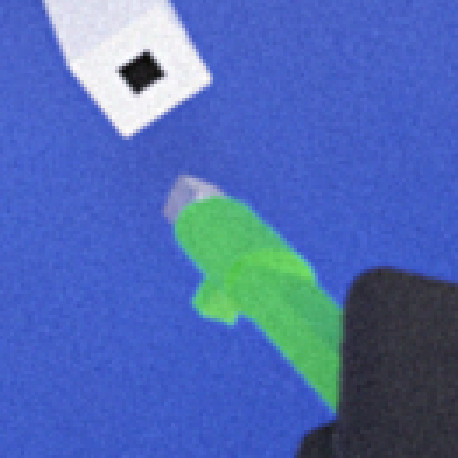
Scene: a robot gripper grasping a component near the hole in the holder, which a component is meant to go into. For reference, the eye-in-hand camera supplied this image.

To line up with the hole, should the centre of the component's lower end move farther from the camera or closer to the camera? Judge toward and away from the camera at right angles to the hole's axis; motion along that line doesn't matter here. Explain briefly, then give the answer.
Tip at [188, 198], hole at [141, 72]
Gap along the axis ≈ 20.4 mm
Pushed straight in, it lands at [137, 86]
Its miss has a component of 11.2 px farther from the camera
Scale that way ≈ 8.68 px/mm
Offset = 11.2 / 8.68 = 1.3 mm
Final answer: Closer

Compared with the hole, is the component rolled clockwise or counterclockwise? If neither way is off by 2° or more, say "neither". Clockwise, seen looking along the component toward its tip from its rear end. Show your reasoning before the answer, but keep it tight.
Across its tip, its midline runs from [179, 217] to [197, 179]
Matched to the hole, that would run from [171, 212] to [204, 185]
So it's rolled about 29° counterclockwise
Final answer: Counterclockwise

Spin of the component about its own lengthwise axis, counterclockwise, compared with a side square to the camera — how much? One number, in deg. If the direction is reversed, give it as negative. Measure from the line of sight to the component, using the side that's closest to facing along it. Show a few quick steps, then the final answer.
Across its tip, its midline runs from [179, 217] to [197, 179]
Square to the camera, that would run from [172, 213] to [203, 184]
So it's rolled about 24° counterclockwise
Final answer: 24

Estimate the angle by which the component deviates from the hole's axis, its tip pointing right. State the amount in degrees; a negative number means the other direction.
-10

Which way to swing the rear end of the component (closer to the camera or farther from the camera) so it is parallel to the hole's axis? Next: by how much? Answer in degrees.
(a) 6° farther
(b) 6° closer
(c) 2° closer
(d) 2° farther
a
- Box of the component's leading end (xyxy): [161, 173, 214, 223]
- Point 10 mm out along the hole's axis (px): [165, 123]
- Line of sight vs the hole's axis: 31°
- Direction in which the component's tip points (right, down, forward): [-0.42, -0.36, 0.83]
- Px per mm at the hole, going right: 10.2
